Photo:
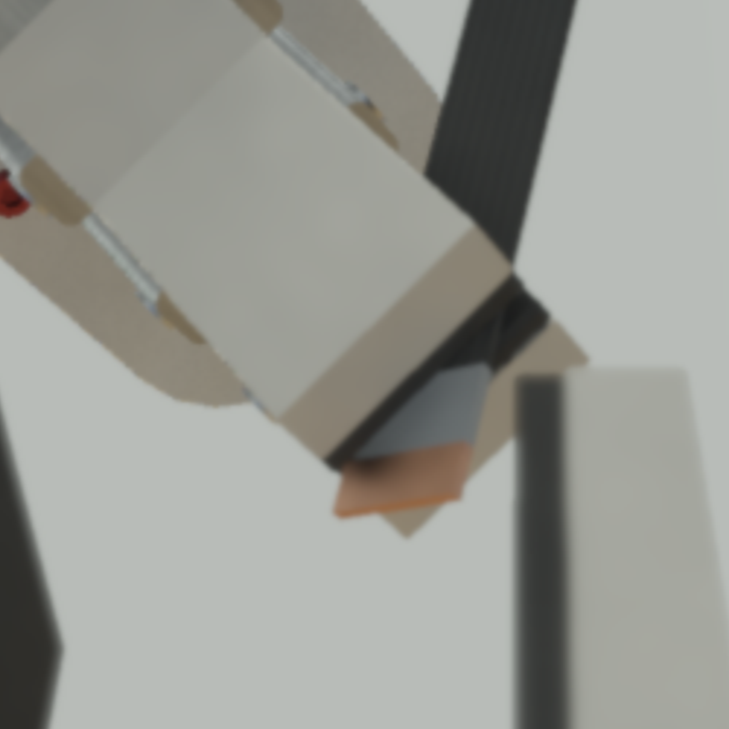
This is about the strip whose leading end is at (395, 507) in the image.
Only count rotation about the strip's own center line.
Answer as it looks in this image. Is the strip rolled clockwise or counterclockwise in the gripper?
Counterclockwise
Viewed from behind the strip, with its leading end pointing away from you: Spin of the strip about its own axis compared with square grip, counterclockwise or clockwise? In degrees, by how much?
Clockwise, 4°
